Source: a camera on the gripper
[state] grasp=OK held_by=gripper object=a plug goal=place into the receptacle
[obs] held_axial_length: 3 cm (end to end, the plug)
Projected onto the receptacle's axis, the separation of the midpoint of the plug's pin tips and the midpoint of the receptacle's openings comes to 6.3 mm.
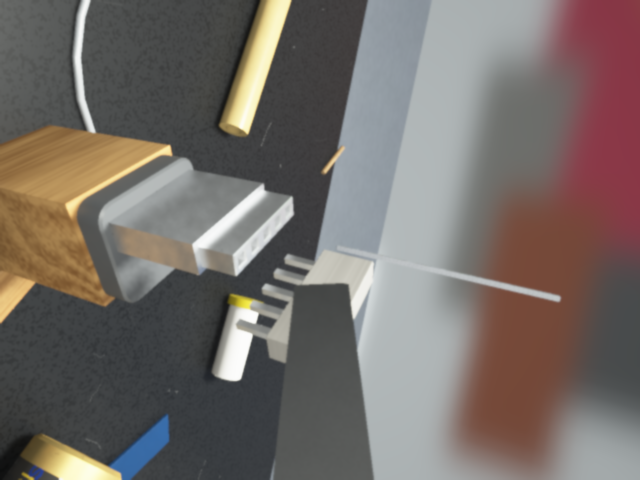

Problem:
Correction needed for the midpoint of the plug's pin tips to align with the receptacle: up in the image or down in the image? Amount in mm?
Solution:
18.1 mm up

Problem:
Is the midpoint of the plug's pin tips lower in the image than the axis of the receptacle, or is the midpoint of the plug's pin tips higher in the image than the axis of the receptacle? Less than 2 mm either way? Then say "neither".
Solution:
lower

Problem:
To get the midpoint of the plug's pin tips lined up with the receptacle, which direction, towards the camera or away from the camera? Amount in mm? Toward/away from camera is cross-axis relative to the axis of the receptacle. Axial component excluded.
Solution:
4.4 mm away

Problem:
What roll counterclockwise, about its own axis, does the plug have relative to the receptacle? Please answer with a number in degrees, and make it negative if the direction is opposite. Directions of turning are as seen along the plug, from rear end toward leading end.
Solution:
+4

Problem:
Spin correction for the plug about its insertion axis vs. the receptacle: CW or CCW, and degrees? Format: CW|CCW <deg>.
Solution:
CW 4

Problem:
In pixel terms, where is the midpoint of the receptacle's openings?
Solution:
[267, 233]

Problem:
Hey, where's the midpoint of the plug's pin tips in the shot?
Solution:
[264, 288]

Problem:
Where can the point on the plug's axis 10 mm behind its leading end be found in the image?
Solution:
[291, 296]

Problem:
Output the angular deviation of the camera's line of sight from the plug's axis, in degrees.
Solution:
65

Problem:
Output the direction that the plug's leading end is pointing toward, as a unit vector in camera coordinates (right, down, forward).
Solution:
[-0.91, -0.22, 0.34]

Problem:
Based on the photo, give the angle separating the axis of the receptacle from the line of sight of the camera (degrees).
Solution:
63

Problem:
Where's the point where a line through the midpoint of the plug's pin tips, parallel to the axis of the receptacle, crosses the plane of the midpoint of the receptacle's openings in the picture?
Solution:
[247, 284]

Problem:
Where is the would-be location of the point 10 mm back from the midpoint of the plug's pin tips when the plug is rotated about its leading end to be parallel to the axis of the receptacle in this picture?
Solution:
[291, 296]

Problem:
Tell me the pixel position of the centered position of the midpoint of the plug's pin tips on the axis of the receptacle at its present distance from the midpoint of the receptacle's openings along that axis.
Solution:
[283, 237]

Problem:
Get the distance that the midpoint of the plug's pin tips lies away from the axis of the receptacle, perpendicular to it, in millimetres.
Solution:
18.7
